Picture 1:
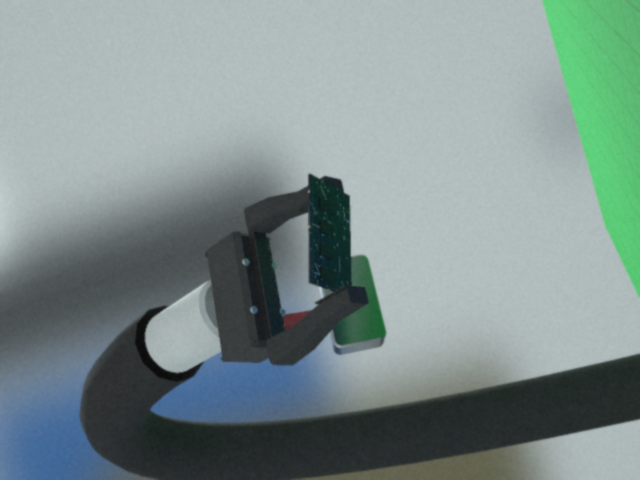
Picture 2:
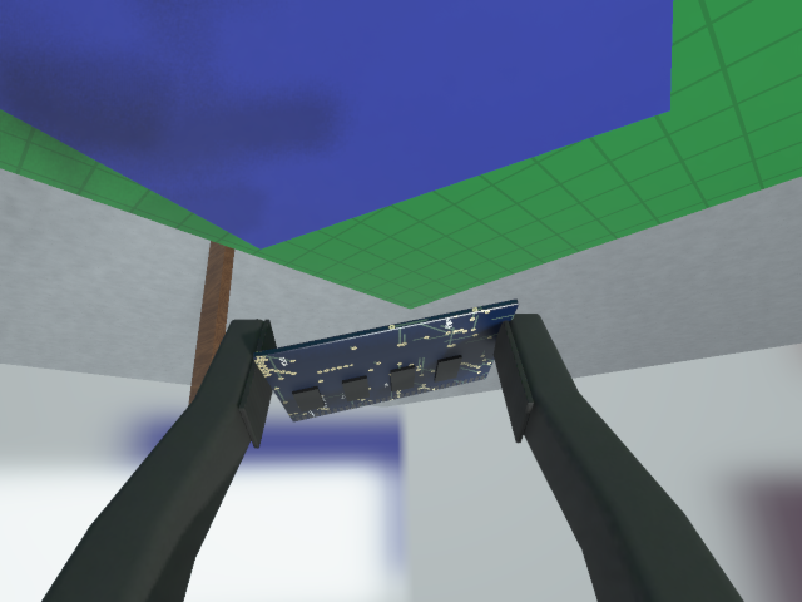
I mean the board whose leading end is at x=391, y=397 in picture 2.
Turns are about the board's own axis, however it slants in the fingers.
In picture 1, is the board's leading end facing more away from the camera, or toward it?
toward
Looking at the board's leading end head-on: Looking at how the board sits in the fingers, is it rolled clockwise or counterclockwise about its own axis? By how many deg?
clockwise, 12°
